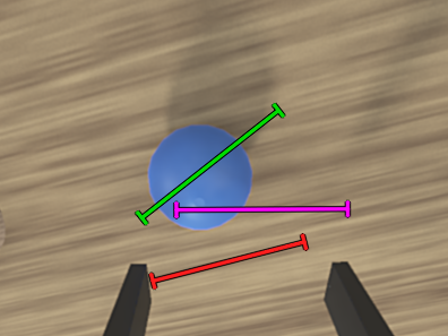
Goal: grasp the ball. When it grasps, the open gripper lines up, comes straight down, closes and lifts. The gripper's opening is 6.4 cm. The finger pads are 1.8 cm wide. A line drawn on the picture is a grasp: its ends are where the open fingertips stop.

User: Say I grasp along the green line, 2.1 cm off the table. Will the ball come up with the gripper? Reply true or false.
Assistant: true
